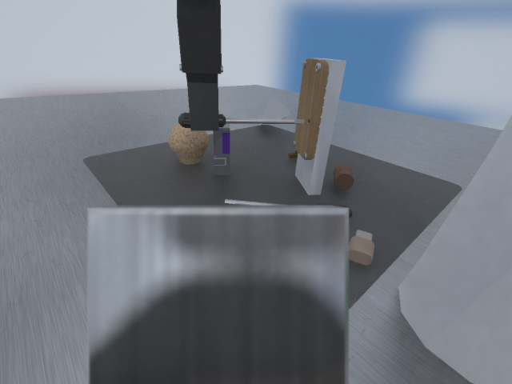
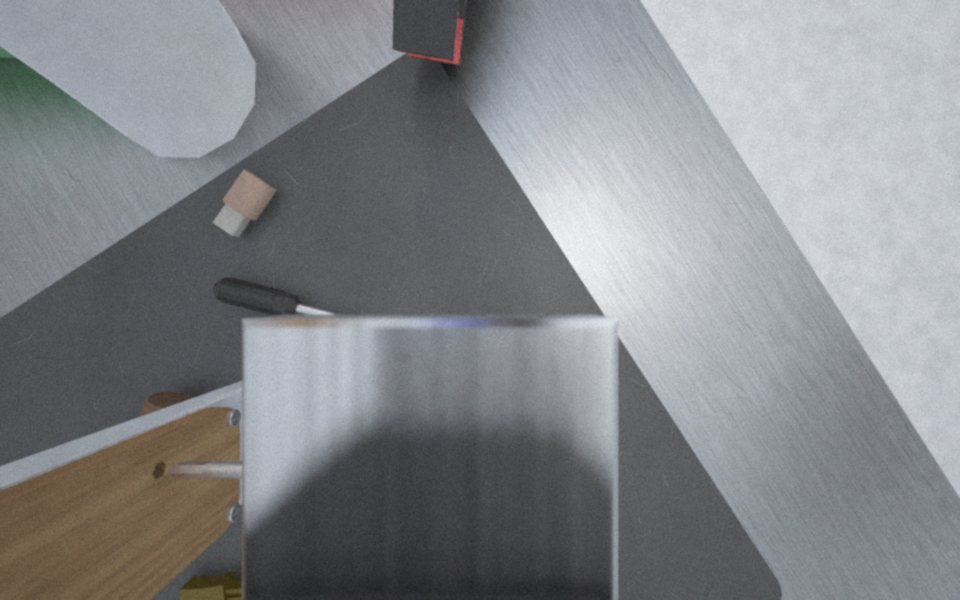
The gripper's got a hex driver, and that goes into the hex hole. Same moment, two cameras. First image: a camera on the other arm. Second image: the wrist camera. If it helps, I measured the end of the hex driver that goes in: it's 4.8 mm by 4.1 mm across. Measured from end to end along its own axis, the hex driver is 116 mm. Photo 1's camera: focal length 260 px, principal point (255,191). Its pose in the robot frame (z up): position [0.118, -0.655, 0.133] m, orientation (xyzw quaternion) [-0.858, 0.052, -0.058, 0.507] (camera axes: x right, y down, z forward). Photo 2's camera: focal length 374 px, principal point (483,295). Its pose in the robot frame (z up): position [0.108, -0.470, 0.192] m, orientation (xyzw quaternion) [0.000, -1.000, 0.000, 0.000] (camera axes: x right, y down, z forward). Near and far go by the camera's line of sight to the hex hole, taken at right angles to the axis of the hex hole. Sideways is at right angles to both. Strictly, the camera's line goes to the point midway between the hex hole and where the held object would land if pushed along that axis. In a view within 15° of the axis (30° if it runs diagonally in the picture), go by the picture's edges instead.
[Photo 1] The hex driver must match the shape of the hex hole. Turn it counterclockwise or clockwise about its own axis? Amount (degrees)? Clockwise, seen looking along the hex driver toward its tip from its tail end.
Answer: 0°
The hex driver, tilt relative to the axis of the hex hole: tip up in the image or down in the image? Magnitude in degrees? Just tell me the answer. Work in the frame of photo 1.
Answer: 0°
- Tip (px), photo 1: (304,121)
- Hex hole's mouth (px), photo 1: (308,121)
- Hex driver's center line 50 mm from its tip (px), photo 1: (252,121)
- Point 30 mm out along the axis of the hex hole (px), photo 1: (278,121)
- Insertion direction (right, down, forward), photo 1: [0.99, -0.03, 0.15]
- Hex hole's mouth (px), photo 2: (160,470)
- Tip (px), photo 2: (175,470)
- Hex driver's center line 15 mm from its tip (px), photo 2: (223,470)
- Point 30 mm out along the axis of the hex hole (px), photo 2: (256,470)
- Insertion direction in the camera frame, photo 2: [-1.00, 0.00, 0.00]
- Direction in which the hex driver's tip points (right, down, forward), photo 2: [-1.00, 0.00, 0.00]
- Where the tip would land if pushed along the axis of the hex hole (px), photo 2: (160,470)
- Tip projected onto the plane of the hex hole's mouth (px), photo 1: (308,121)
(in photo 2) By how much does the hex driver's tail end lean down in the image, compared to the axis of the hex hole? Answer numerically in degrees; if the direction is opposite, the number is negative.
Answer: 0
